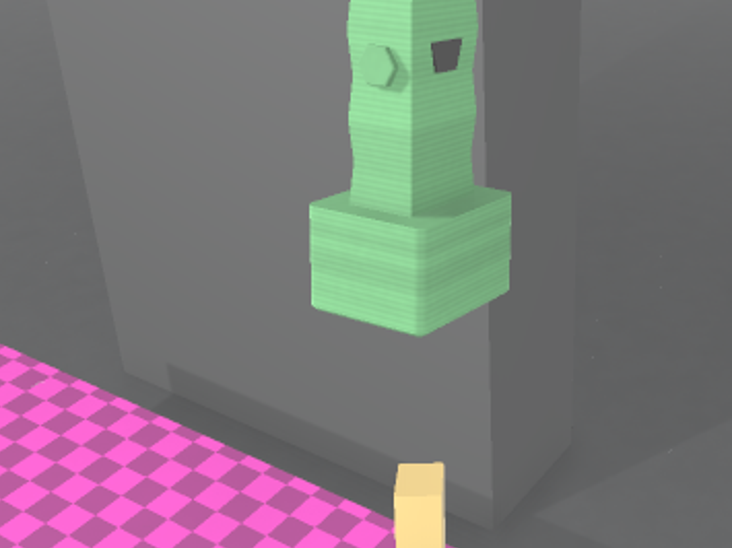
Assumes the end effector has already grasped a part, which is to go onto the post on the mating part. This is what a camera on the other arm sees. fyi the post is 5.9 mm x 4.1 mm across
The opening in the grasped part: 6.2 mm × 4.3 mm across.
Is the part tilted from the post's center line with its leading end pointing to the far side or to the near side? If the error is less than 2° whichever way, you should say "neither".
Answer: neither

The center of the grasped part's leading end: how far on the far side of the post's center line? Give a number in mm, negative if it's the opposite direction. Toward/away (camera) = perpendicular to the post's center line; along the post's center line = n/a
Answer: -1.9

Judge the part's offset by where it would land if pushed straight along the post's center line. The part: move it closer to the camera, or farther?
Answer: Farther

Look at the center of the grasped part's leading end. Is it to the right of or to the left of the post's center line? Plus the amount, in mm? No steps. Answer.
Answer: left, 0.2 mm

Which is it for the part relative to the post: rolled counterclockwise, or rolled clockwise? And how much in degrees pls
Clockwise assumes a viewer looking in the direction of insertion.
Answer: clockwise, 33°
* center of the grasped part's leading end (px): (413, 299)
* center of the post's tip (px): (419, 479)
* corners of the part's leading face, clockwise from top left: (307, 308), (405, 266), (512, 291), (422, 339)
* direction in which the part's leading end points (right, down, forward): [-0.04, 0.96, 0.29]
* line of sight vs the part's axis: 69°
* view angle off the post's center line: 62°
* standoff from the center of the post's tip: 17.5 mm
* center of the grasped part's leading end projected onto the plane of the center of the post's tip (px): (418, 490)
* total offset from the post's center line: 1.9 mm
